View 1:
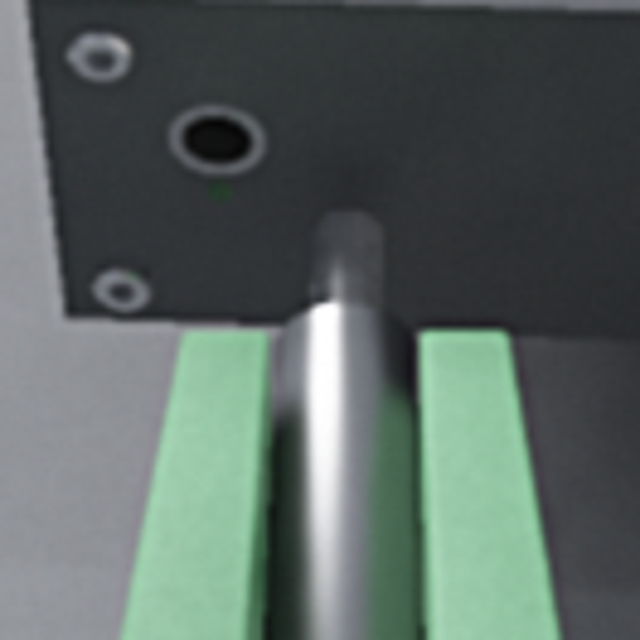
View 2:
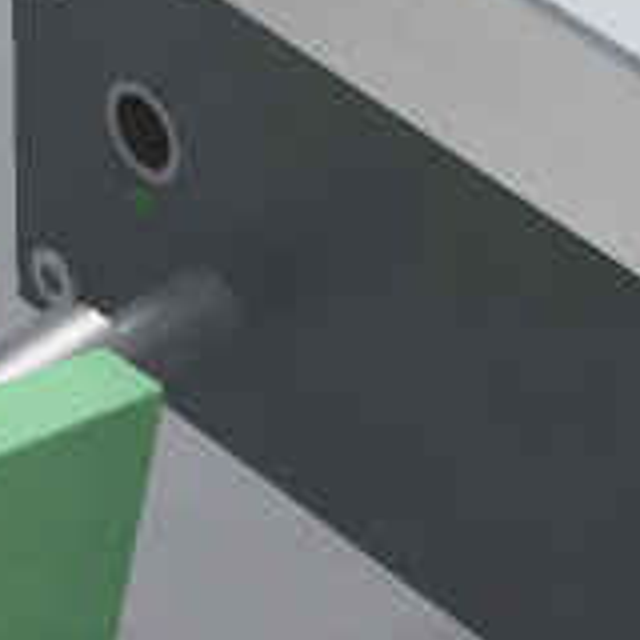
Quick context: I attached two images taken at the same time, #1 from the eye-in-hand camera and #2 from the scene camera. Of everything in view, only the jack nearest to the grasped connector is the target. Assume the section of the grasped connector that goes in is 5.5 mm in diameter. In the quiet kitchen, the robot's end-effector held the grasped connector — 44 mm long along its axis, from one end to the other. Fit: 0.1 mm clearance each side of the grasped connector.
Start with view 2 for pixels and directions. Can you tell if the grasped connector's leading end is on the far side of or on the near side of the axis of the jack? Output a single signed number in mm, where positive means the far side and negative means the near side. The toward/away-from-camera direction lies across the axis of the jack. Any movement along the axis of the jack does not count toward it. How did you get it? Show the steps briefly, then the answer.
View 2: tip at (220, 294), jack at (143, 131)
View 1: tip at (348, 223), jack at (217, 140)
Let g be the gap along the axis, d the offset away from view 2's camera, and s the offset downward in view 2
s ≈ 12.0 mm
In view 2 it looks 0.4 mm out along the axis: 0.85 g + 0.52 d - 0.01 s = 0.4
In view 1 it looks 11.1 mm across the axis (right is positive): -0.59 d + 0.81 s = 11.1
Solving: g = 2.0 mm, d = -2.3 mm
Final answer: -2.3
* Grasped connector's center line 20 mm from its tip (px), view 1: (345, 463)
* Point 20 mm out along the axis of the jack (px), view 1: (185, 362)
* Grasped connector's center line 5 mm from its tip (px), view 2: (165, 329)
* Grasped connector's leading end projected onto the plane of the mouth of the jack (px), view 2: (243, 281)
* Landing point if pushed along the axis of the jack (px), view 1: (349, 202)
